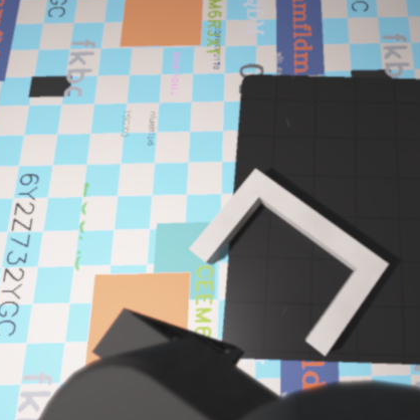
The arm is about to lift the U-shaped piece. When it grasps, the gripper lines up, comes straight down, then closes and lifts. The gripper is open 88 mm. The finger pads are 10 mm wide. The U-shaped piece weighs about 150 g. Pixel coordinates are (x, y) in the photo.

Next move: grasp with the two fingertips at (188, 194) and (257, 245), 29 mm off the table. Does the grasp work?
No.
